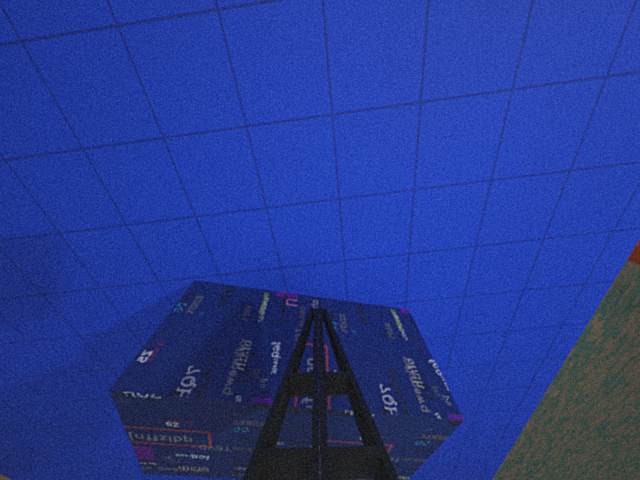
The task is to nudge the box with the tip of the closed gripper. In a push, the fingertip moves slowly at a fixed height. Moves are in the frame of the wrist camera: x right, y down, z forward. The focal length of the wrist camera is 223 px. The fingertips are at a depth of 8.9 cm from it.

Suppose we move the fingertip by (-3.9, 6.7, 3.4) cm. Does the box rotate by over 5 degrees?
Yes.
